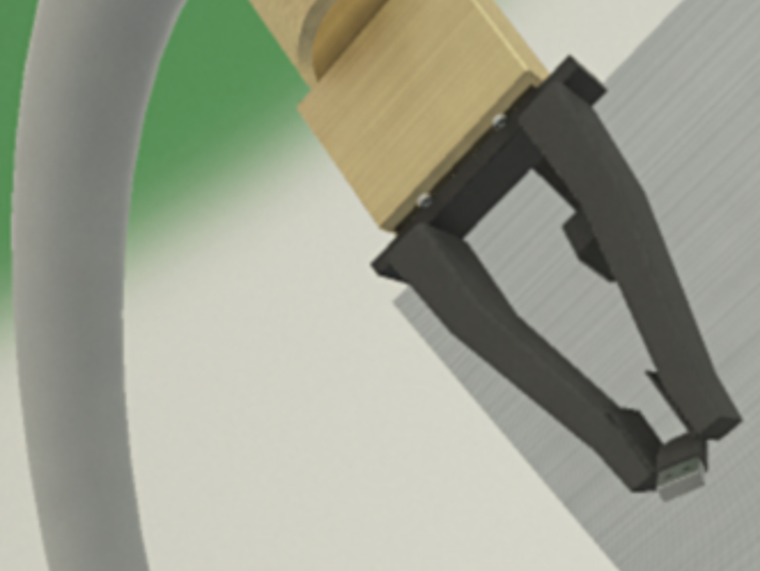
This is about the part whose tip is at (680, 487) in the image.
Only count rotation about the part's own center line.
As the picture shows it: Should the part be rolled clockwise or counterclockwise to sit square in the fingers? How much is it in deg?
Counterclockwise, 18°
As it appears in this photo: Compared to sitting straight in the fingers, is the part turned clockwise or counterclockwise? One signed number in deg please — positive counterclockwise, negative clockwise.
-18
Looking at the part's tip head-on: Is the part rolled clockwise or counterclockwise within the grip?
Clockwise
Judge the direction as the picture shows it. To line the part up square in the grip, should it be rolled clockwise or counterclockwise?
Counterclockwise
